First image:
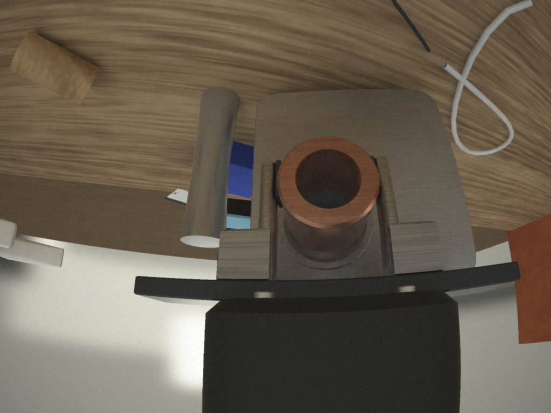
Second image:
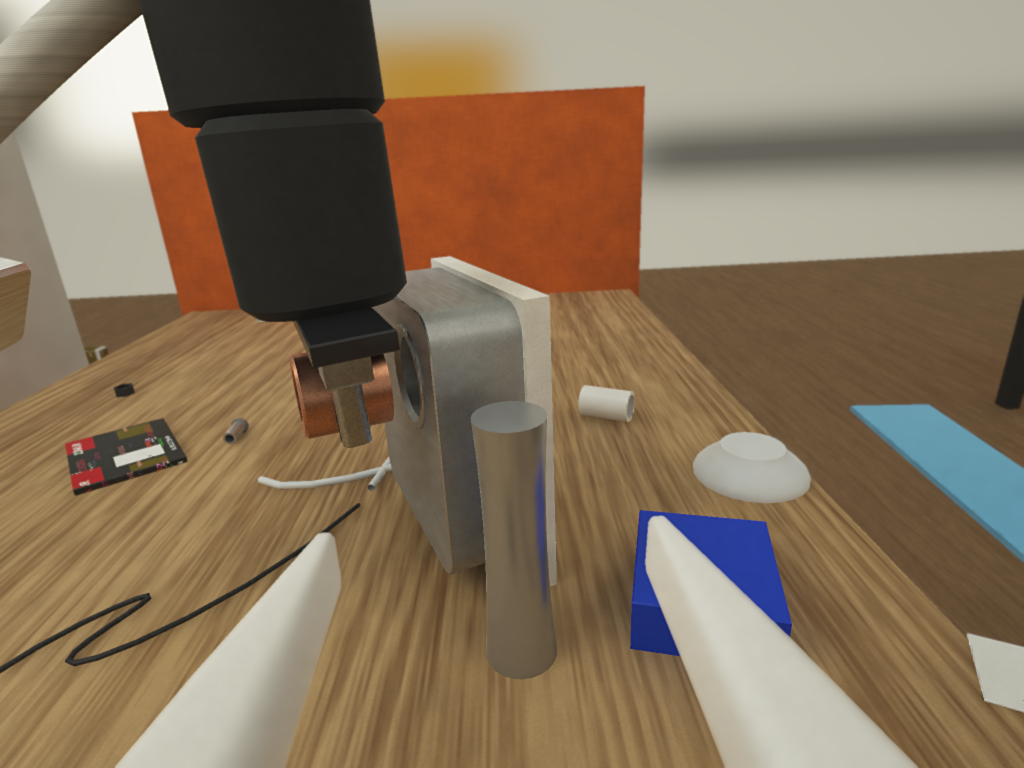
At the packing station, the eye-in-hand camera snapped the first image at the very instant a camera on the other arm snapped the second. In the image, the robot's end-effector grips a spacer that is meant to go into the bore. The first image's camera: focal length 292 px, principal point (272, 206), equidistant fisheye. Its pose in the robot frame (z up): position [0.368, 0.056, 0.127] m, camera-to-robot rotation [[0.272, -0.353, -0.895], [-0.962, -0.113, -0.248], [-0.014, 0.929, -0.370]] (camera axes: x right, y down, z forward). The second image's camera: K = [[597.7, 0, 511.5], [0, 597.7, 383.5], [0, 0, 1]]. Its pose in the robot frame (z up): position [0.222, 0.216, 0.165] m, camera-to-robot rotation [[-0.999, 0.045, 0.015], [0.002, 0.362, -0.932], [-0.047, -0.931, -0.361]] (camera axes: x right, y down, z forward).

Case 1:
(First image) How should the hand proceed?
It's lined up and straight, so push it straight in.

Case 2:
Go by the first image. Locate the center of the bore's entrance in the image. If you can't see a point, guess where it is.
(325, 221)

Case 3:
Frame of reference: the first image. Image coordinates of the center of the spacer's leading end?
(326, 213)

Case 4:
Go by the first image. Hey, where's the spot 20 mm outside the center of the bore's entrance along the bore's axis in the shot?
(326, 202)

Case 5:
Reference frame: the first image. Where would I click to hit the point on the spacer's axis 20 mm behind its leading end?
(327, 192)

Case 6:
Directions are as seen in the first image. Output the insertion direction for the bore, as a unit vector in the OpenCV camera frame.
[0.15, 0.37, 0.92]

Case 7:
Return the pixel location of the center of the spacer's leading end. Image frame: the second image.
(382, 381)

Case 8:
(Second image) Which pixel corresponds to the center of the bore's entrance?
(406, 377)

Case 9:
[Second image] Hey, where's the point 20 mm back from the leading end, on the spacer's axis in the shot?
(327, 391)

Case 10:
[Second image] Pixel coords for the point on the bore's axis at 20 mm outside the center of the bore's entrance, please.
(353, 387)

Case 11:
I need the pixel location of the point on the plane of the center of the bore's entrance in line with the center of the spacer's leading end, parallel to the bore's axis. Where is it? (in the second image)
(406, 377)

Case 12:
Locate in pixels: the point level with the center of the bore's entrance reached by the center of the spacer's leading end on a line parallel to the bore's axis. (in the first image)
(325, 221)
